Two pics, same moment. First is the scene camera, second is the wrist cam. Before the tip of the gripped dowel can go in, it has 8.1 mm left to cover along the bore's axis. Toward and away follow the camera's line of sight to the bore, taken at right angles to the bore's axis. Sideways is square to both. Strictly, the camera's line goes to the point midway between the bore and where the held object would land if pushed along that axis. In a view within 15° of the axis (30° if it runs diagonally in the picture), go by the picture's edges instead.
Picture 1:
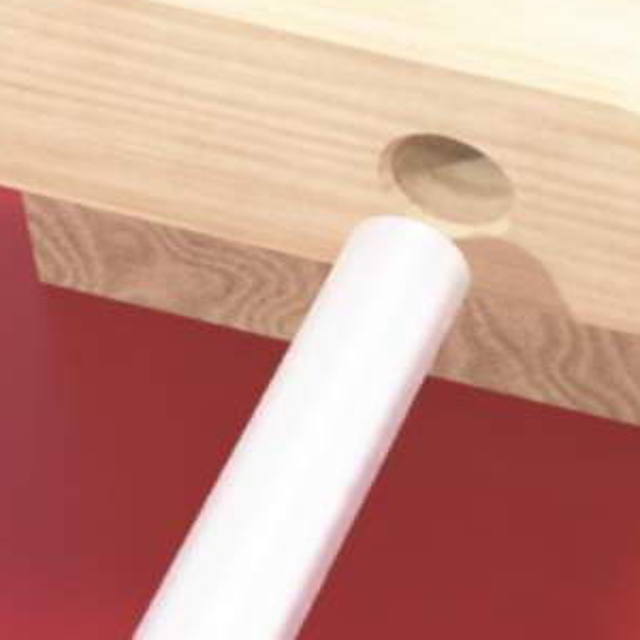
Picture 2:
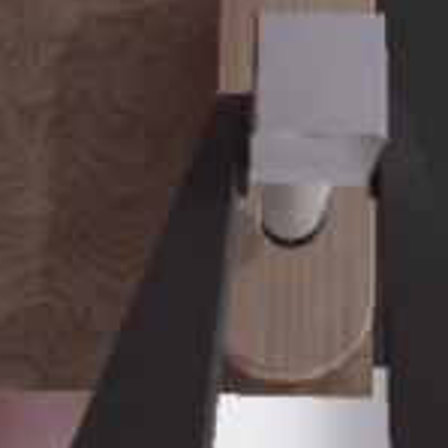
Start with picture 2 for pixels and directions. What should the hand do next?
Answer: It's lined up and straight, so guide it straight in.
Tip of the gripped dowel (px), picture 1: [409, 262]
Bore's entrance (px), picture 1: [447, 187]
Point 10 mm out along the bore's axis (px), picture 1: [400, 279]
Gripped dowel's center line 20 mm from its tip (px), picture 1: [306, 460]
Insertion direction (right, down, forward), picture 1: [0.24, -0.66, 0.72]
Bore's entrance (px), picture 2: [289, 217]
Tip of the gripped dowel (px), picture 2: [290, 209]
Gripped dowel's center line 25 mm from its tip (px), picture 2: [297, 178]
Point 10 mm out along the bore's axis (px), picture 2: [292, 207]
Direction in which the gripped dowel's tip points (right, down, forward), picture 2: [-0.04, 0.23, 0.97]
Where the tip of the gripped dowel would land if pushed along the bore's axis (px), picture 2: [289, 217]
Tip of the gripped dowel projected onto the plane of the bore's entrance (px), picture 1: [447, 188]
